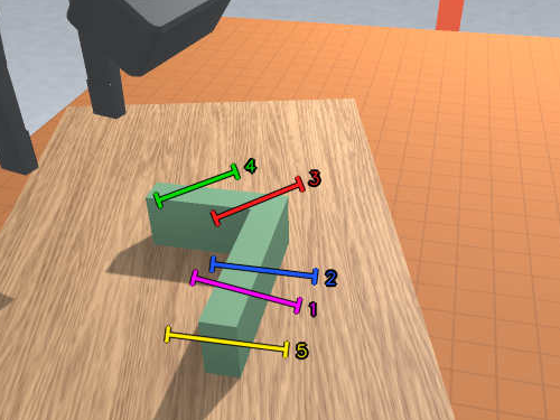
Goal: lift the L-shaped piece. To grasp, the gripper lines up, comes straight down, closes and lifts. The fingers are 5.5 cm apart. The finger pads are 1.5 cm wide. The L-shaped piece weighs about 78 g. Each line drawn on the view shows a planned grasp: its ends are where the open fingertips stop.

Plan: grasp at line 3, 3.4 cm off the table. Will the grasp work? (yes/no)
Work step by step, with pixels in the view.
Open fingertips: (215, 218) and (300, 184)
Way in: clear.
Between the pads: nothing. They close 0.2 cm short of it.
Answer: no
